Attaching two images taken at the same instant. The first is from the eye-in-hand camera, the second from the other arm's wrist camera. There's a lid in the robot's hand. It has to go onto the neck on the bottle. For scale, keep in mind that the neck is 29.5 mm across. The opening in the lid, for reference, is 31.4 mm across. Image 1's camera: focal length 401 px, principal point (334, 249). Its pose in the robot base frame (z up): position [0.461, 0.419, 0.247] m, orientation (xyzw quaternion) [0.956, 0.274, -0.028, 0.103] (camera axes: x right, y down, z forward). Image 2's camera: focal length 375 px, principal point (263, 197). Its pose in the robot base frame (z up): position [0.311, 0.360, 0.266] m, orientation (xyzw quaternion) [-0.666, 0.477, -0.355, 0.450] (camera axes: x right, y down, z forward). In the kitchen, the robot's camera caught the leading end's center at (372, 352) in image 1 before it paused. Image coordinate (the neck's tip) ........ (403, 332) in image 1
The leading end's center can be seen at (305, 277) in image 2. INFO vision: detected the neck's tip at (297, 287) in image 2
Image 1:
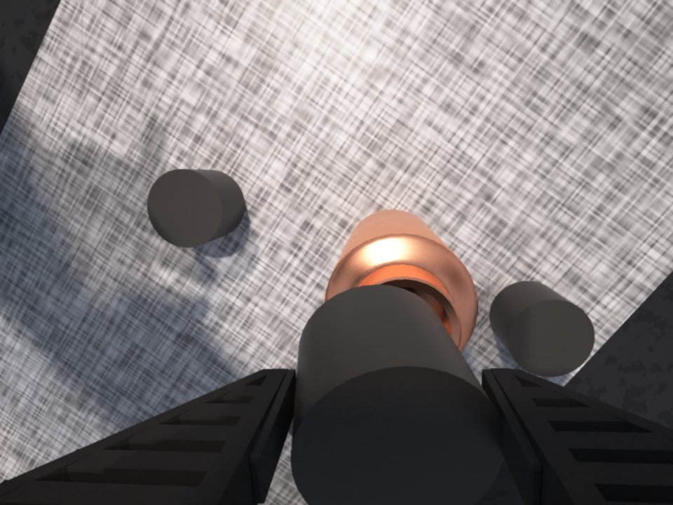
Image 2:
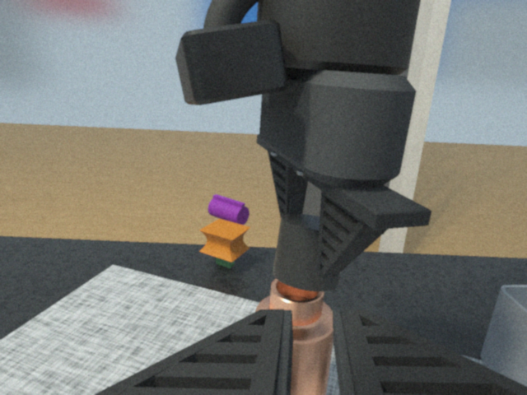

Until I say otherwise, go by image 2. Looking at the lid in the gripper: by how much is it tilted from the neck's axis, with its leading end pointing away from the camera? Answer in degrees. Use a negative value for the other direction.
-11
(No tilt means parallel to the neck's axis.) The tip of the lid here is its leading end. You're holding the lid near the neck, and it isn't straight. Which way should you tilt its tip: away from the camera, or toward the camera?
away
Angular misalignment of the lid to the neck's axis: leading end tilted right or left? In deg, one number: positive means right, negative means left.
-4
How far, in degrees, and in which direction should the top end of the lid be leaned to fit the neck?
4° to the left
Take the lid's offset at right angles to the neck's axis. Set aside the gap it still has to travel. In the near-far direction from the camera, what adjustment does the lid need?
Move it farther from the camera.
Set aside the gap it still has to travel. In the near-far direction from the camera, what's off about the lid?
It's too near the camera.
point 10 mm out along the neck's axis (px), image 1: (405, 349)
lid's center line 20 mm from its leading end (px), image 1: (387, 412)
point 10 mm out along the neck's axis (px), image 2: (298, 271)
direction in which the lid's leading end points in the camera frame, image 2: [-0.14, 0.98, 0.16]
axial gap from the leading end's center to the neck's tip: 11 mm
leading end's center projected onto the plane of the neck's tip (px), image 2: (303, 295)
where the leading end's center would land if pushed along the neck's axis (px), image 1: (373, 334)
